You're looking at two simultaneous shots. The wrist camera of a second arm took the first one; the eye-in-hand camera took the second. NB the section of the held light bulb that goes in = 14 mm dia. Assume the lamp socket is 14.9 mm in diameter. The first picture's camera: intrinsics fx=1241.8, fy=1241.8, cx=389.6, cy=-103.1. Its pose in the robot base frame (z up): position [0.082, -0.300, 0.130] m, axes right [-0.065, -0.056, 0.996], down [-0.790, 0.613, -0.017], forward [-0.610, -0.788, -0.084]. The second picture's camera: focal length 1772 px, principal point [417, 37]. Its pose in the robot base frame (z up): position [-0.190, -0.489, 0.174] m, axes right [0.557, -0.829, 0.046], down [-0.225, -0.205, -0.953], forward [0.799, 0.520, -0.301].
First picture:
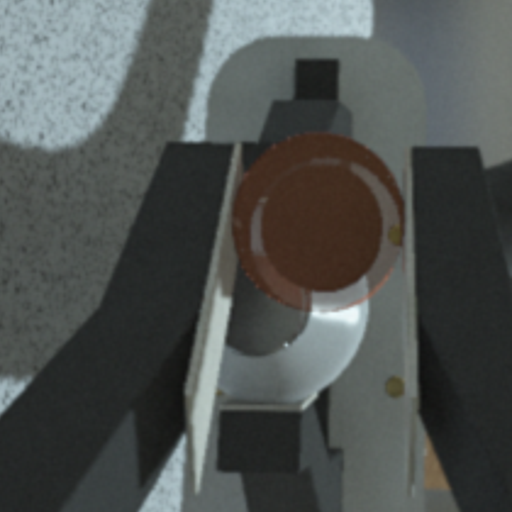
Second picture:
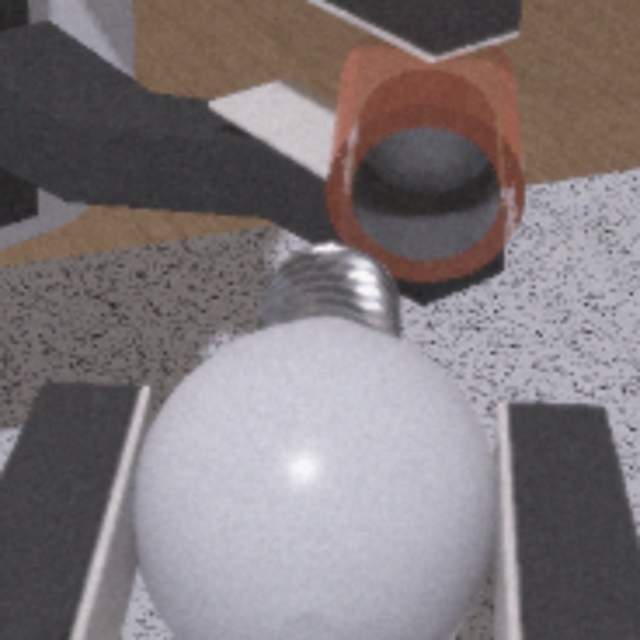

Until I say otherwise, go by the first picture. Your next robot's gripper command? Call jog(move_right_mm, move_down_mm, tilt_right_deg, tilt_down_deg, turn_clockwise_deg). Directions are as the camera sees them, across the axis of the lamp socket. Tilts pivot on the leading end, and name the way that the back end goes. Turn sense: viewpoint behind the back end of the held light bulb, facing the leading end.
jog(9.5, -8.7, 0, 1, 0)
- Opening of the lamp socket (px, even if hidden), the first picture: [325, 233]
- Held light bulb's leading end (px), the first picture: [255, 303]
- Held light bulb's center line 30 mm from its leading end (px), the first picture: [272, 301]
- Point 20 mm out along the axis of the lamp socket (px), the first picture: [330, 242]
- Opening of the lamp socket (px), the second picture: [425, 195]
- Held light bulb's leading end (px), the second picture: [331, 301]
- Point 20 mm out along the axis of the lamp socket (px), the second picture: [423, 302]
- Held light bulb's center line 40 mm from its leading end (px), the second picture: [312, 575]
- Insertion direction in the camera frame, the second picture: [0.01, -0.39, 0.92]
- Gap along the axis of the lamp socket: 5.5 mm
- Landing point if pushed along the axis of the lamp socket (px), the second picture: [334, 272]
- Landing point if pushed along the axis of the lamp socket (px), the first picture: [251, 303]
